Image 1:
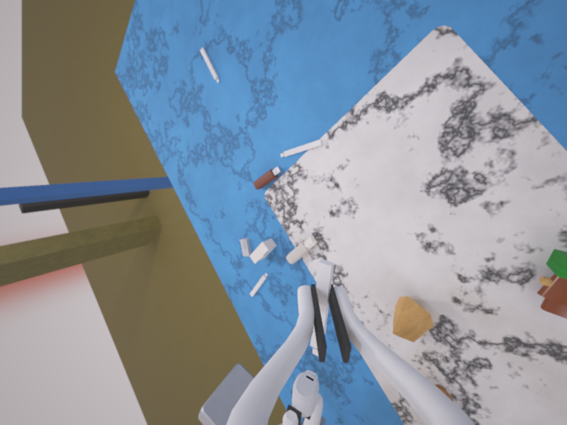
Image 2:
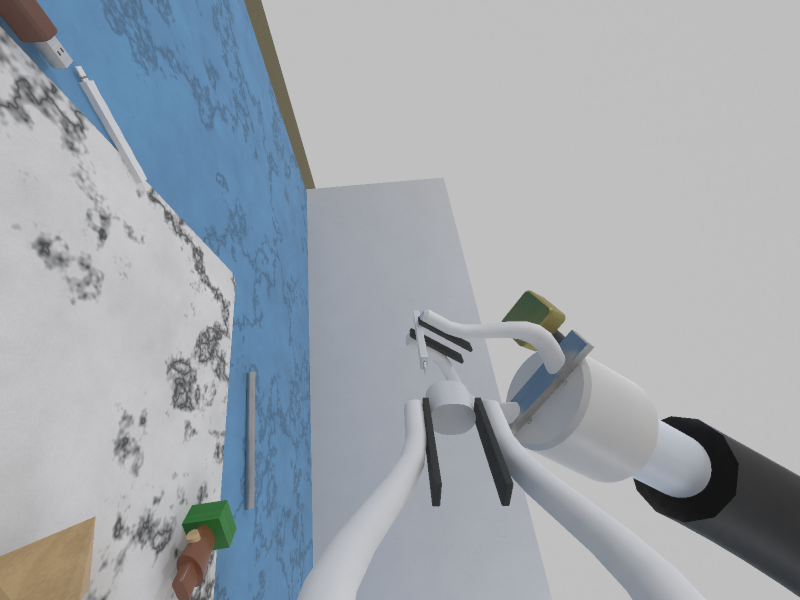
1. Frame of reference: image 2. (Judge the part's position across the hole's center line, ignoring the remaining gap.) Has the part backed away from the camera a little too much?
Yes
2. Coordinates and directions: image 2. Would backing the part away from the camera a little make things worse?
Yes
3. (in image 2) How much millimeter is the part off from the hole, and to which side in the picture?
3 mm to the left
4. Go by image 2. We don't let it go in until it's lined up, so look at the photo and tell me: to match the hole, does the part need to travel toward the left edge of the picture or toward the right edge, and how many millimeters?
Toward the right edge, 3 mm
